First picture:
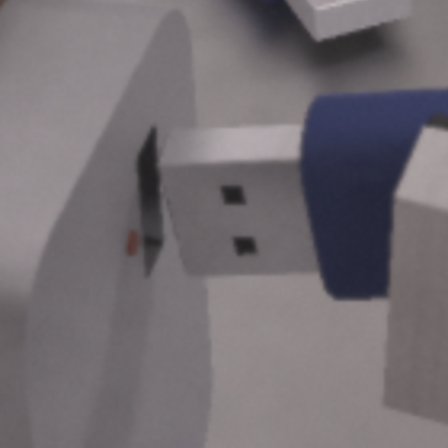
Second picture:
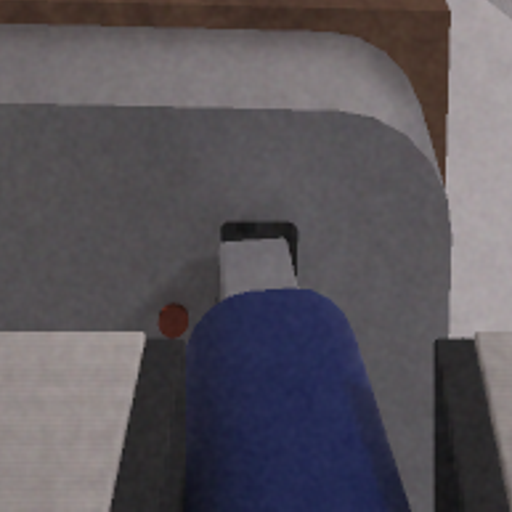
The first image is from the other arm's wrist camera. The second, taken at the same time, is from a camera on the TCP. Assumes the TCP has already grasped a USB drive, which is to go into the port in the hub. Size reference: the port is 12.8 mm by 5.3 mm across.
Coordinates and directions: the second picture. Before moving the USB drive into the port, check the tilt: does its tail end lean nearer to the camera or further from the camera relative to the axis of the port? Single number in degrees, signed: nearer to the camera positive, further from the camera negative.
8

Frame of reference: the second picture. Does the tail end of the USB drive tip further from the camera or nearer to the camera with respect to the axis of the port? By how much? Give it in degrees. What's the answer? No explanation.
nearer, 8°

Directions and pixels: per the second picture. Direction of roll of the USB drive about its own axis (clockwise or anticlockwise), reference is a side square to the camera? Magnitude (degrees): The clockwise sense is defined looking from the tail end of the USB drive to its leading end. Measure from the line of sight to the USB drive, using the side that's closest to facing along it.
clockwise, 9°

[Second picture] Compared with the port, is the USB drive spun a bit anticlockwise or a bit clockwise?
anticlockwise

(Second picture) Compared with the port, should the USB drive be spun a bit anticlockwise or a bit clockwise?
clockwise

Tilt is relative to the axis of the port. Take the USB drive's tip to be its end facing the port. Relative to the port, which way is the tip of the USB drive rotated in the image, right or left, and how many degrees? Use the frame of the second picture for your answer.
Left, 5 degrees

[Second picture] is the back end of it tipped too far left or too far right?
right
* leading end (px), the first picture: (176, 205)
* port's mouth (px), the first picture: (150, 202)
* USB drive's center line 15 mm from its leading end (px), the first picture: (357, 198)
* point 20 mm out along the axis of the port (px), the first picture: (390, 235)
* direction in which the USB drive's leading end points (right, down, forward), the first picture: [-0.95, -0.01, 0.32]
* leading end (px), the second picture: (252, 340)
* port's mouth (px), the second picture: (255, 319)
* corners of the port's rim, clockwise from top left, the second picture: (220, 220), (298, 222), (291, 419), (211, 418)
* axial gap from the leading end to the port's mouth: 2 mm
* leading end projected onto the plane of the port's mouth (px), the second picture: (253, 317)
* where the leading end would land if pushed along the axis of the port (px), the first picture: (150, 201)

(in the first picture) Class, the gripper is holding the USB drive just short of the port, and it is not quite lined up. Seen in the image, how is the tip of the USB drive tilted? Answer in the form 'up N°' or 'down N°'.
down 10°

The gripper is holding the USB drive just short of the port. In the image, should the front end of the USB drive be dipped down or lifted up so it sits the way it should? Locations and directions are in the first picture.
up
